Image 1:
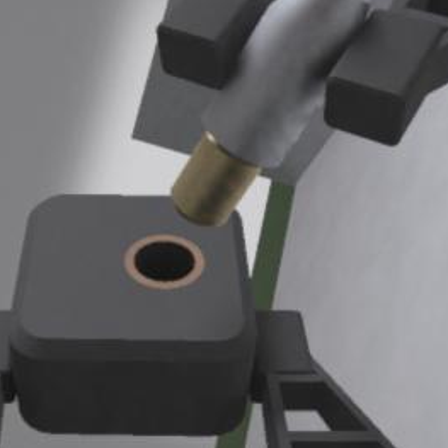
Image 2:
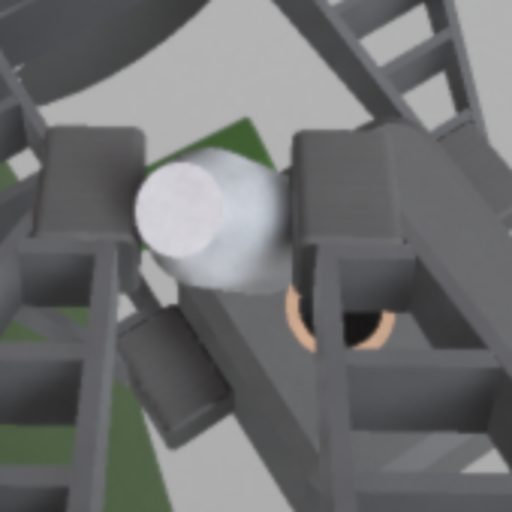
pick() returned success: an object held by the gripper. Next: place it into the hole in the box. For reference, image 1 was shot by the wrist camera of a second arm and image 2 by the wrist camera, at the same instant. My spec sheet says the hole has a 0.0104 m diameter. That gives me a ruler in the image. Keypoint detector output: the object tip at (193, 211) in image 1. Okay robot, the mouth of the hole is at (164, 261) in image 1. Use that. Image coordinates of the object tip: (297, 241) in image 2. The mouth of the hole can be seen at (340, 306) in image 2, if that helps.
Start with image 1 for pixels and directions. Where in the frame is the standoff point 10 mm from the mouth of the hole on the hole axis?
(166, 214)

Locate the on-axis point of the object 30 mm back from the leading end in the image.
(305, 41)

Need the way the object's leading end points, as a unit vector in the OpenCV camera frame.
[-0.45, 0.73, 0.52]

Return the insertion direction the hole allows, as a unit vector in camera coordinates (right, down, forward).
[0.00, 0.76, 0.65]

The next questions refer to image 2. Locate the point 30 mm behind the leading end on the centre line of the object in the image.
(210, 217)

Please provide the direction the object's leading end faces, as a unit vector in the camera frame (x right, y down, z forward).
[0.32, 0.27, 0.91]

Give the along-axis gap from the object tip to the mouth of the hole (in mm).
14.6 mm

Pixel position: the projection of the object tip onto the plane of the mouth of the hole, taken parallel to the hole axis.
(290, 289)

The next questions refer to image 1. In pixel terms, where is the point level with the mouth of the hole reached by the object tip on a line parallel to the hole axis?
(189, 282)

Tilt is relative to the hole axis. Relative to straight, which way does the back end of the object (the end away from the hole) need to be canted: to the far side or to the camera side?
Camera side

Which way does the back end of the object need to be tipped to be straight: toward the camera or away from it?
The back end needs to be tipped toward the camera.

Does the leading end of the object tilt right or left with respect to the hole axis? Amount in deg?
Left, 26.2°

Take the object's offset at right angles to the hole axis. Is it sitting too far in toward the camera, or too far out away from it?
Too far in toward the camera

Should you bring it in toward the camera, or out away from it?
Out away from it

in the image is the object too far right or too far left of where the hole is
too far right

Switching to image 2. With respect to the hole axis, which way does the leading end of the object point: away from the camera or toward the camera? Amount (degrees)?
Away, 22.6°

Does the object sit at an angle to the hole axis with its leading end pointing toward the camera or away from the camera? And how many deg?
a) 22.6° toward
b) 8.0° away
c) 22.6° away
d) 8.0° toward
c
